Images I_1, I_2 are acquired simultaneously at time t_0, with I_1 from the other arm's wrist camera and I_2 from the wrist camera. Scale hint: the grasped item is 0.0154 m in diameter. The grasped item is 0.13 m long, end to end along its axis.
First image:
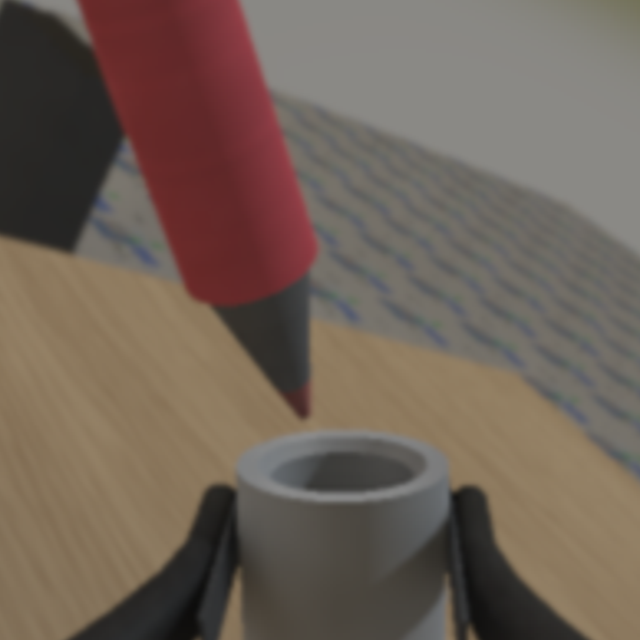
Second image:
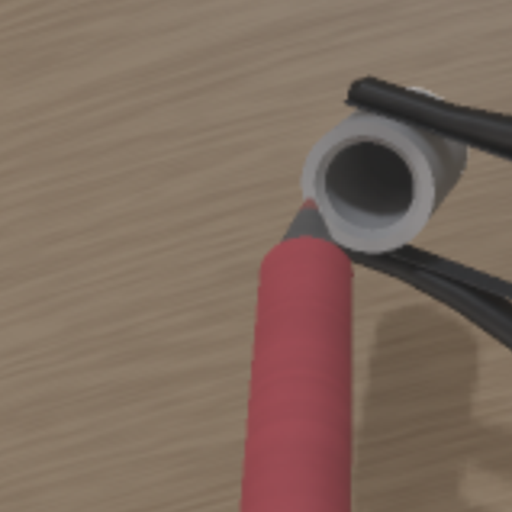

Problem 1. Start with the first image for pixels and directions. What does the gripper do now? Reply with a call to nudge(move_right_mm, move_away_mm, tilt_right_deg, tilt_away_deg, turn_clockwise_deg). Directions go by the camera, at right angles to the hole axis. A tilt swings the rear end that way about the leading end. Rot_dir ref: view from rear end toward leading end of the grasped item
nudge(4.3, -8.9, 15, 18, 0)
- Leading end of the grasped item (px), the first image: [304, 416]
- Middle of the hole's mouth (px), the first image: [342, 463]
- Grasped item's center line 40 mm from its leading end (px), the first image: [198, 114]
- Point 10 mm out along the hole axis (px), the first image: [342, 377]
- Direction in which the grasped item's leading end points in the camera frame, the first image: [0.24, 0.76, 0.60]
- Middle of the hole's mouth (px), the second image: [367, 188]
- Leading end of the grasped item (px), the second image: [310, 200]
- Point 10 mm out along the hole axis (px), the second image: [352, 203]
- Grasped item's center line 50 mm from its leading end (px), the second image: [301, 392]
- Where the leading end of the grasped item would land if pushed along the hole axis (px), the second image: [314, 196]
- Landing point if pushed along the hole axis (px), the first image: [305, 438]

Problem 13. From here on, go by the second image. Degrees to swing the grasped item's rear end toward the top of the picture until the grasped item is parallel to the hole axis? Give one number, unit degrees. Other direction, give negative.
18.8

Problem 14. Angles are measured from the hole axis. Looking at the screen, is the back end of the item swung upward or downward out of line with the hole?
downward
